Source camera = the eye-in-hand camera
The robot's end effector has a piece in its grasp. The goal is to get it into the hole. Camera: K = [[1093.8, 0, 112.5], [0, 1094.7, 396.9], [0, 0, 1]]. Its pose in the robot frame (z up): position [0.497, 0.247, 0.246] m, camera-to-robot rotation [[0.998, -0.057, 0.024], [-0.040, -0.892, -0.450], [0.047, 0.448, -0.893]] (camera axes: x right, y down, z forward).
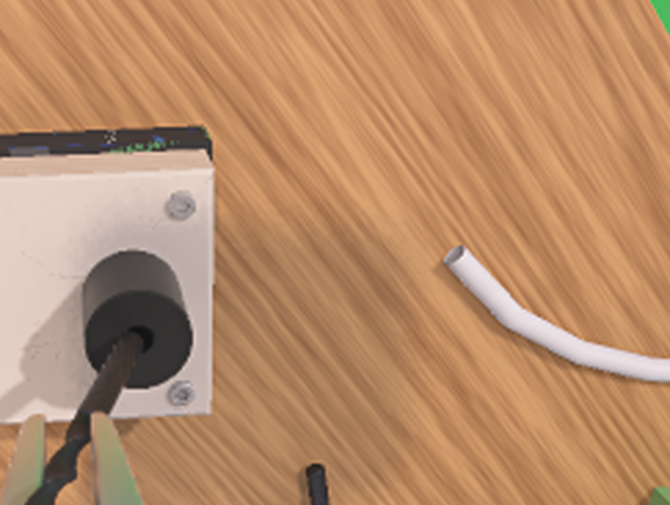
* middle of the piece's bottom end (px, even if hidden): x=131, y=342
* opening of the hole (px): x=138, y=341
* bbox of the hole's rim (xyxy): [123, 327, 153, 355]
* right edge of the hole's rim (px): x=153, y=339
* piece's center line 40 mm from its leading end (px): x=61, y=472
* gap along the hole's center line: 2.6 mm
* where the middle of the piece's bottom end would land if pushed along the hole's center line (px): x=130, y=335
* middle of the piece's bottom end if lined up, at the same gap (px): x=139, y=348
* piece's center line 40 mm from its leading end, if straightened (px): x=151, y=475
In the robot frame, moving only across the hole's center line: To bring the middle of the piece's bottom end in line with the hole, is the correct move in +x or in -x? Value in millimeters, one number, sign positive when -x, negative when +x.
-1.3
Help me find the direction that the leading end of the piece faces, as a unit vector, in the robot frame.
[0.27, -0.01, -0.96]
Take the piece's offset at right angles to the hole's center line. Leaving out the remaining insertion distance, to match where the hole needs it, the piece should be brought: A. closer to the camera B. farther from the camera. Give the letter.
B
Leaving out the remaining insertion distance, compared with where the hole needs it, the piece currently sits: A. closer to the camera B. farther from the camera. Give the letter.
A
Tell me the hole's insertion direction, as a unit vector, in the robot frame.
[0.00, 0.00, -1.00]
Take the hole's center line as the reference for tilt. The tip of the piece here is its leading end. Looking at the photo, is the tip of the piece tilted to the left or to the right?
To the right.
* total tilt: 16.0°
